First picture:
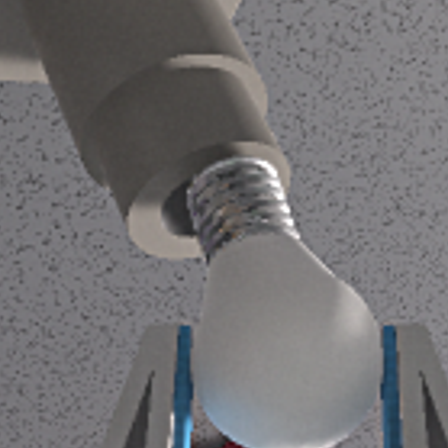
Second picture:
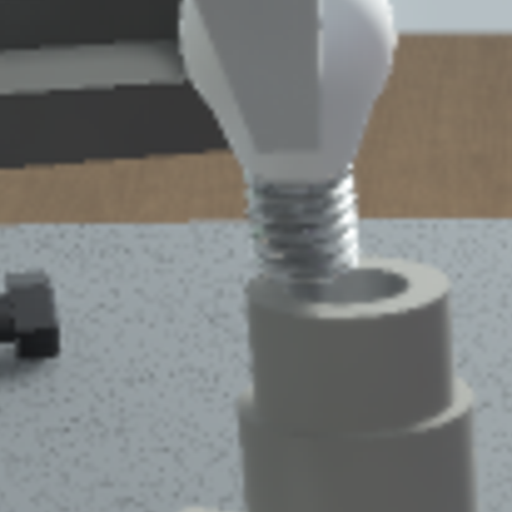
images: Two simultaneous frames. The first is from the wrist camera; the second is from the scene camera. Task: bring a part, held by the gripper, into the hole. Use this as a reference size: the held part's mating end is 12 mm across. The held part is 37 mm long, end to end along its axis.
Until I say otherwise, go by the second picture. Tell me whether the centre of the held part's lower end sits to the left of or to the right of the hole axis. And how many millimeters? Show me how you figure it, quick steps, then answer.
Leading end at (305, 265), hole at (347, 285)
Gap along the axis ≈ 1.7 mm
Pushed straight in, it lands at (306, 280)
Its miss has a component of 40.7 px to the left
Scale that way ≈ 9.22 px/mm
Offset = 40.7 / 9.22 = 4.4 mm
Answer: left, 4.4 mm
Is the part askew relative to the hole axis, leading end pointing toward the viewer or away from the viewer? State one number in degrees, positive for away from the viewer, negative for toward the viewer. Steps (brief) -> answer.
Leading end at (305, 265)
10 mm back along its center line: (298, 178)
If it were straight, that would be at (298, 174)
The difference has a component of 2.9 px toward the viewer
At about 2.43 px/mm, that's 2.9 / 2.43 = 1.2 mm
Its rear end leans asin(1.2 / 10) = 7° that way, so its leading end points away from the viewer
Answer: 7
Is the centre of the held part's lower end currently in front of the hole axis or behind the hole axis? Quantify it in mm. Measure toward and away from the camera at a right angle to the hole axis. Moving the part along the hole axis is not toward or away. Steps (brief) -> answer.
The second picture: leading end at (305, 265), hole at (347, 285)
The first picture: leading end at (231, 185), hole at (210, 203)
Let g be the gap along the axis, d the offset away from the second picture's camera, and s the offset to the right in the second picture
s ≈ -4.4 mm
In the second picture it looks 2.4 mm out along the axis: 0.96 g + 0.29 d = 2.4
In the first picture it looks 3.3 mm across the axis (right is positive): 0.99 d - 0.13 s = 3.3
Solving: g = 1.7 mm, d = 2.8 mm
Answer: behind, 2.8 mm
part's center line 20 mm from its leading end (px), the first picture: (273, 319)
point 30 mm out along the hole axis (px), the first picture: (301, 396)
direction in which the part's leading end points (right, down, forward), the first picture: [-0.27, -0.85, 0.46]
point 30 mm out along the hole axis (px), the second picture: (329, 5)
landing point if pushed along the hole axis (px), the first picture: (226, 175)
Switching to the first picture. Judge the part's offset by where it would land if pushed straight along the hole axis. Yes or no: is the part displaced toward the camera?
Yes
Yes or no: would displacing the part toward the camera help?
No
